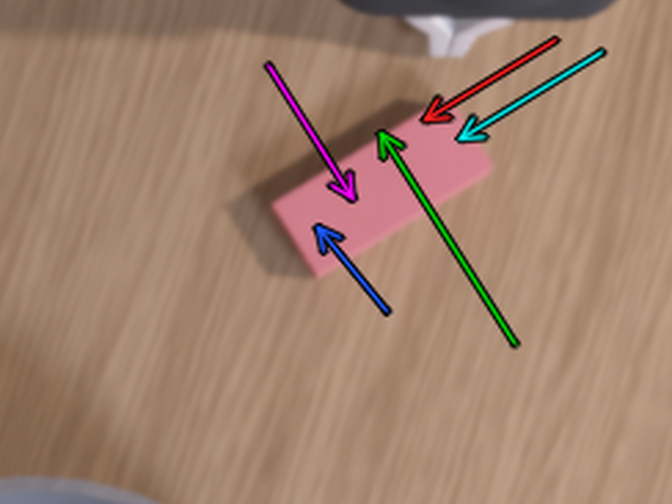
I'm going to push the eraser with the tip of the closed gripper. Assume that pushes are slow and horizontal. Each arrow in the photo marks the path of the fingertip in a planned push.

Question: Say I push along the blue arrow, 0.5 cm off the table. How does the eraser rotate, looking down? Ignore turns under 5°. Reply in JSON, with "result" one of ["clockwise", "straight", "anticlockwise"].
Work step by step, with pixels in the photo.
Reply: The push goes from (386, 311) to (318, 227).
In the photo, it goes mostly up.
The center of mass is at (381, 188).
The push's line passes left of the center of mass.
Pushing up, left of the center of mass, turns it clockwise.
Answer: {"result": "clockwise"}
